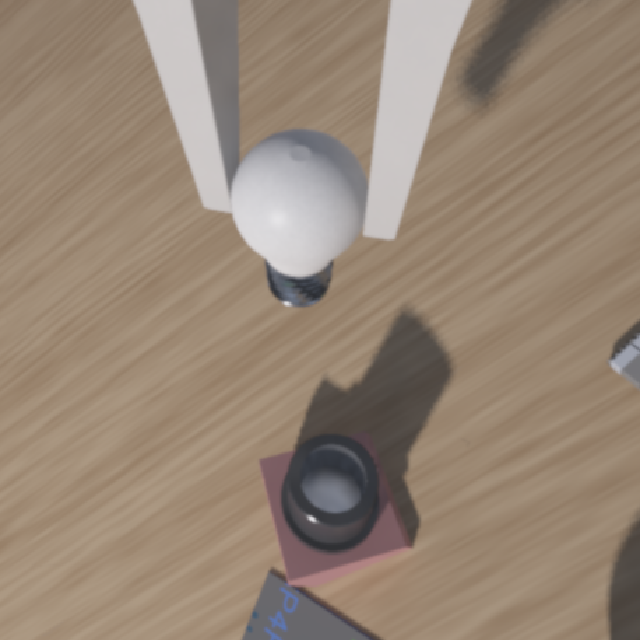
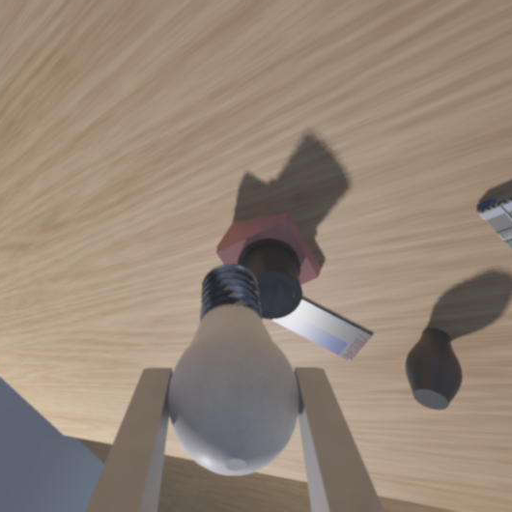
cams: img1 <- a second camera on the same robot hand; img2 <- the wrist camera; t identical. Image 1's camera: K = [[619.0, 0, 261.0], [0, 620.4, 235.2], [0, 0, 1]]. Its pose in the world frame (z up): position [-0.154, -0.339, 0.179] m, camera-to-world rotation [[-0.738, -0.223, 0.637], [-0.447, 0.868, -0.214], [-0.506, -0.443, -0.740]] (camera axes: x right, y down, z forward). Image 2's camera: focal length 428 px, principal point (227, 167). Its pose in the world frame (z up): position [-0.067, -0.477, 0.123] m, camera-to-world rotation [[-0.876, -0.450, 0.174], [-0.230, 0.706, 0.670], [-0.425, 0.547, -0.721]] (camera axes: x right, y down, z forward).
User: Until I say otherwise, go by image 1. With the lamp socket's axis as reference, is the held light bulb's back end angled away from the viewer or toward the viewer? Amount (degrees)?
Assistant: toward, 5.7°

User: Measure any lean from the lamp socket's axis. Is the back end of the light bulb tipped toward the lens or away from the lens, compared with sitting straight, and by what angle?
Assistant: Toward the lens, 5.7°

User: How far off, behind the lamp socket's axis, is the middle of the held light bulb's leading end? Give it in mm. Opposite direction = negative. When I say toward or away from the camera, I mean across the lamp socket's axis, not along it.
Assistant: +37

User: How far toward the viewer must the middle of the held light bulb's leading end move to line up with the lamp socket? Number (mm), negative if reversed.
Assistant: +37

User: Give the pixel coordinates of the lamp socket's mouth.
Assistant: (333, 477)

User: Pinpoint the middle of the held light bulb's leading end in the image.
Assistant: (298, 280)

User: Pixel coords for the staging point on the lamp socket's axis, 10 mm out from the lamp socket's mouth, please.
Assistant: (335, 464)

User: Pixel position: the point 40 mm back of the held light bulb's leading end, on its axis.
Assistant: (299, 185)

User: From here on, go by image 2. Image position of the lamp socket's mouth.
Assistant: (272, 296)

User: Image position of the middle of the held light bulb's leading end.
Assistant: (229, 284)

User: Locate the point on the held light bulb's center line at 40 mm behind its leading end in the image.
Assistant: (234, 415)

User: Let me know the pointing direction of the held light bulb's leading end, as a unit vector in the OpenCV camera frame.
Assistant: [-0.02, -0.46, 0.89]

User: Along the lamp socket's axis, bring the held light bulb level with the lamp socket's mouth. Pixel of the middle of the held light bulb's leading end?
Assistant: (229, 221)

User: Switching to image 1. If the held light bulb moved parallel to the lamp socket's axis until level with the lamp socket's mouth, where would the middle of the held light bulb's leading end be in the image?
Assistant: (297, 350)
